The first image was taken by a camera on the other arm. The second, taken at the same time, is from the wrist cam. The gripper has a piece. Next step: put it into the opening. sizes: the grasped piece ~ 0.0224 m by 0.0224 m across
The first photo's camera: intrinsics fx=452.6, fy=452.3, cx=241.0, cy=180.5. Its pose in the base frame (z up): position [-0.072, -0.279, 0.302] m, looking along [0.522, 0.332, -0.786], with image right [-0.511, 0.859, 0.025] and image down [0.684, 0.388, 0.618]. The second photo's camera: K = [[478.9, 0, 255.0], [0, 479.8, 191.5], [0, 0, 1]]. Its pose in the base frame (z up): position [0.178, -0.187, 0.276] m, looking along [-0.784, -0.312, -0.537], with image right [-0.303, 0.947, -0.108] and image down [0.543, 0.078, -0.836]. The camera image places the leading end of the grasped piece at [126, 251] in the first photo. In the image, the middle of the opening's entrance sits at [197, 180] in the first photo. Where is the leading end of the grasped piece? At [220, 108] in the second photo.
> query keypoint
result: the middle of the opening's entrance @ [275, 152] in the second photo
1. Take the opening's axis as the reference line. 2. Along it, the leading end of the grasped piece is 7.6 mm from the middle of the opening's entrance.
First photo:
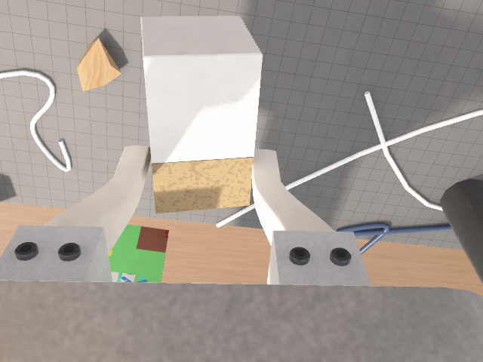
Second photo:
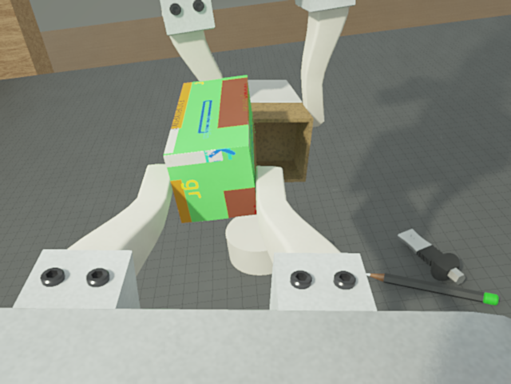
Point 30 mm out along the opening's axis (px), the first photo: [198, 244]
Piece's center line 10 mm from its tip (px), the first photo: [125, 273]
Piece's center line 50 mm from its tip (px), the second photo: [213, 183]
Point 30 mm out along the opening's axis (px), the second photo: [292, 189]
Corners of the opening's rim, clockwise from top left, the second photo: [245, 122], [309, 121], [302, 178], [242, 180]
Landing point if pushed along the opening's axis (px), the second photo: [218, 101]
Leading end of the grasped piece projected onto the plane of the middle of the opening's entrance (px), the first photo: [123, 233]
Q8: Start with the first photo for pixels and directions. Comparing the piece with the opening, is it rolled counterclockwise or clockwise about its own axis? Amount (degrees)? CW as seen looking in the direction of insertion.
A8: Counterclockwise, 11 degrees
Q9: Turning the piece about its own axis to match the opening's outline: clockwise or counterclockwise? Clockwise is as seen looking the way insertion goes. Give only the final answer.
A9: Clockwise
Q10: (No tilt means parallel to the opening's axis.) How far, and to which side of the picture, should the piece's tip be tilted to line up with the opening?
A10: 8° to the left
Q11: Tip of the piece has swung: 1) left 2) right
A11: 2
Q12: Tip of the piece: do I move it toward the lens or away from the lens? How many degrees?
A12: Away from the lens, 3°
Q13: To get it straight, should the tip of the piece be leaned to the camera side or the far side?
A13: Lean it 3° to the far side.
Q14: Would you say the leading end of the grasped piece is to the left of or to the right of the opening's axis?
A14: Left
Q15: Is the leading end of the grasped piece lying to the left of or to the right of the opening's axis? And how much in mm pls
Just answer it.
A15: Left, 23.2 mm
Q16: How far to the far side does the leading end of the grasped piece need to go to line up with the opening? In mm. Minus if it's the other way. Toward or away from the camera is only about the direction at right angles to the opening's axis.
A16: +22.1
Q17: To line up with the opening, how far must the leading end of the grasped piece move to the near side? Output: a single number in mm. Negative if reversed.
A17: -22.1
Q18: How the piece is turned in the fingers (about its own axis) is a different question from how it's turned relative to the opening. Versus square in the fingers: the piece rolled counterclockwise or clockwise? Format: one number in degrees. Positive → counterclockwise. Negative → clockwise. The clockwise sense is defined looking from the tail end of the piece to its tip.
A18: +9
